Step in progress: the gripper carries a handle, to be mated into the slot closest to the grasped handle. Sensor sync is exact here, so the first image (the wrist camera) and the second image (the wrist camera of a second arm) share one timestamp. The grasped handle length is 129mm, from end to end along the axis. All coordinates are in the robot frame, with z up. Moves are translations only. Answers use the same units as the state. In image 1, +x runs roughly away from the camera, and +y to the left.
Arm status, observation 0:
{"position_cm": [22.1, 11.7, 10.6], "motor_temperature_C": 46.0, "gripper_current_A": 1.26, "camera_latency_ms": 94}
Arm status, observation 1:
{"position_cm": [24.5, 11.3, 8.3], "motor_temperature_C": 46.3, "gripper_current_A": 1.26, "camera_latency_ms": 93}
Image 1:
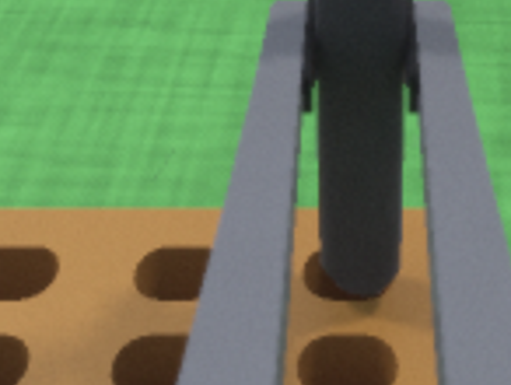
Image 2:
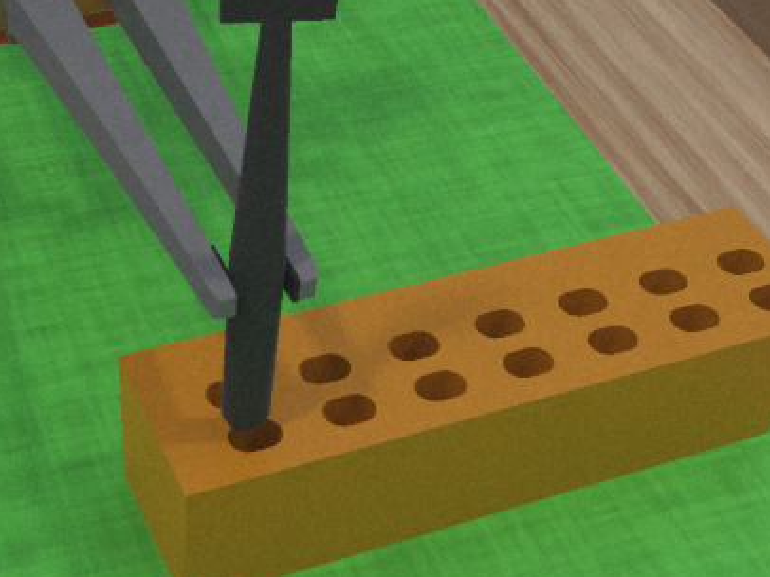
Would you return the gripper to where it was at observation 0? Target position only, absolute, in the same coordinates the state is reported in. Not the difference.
[22.1, 11.7, 10.6]
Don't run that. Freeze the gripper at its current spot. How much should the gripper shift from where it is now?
[0.0, 0.0, 0.0]
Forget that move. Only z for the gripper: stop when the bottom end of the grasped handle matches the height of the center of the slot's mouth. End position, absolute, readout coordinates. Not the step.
[24.5, 11.3, 8.1]
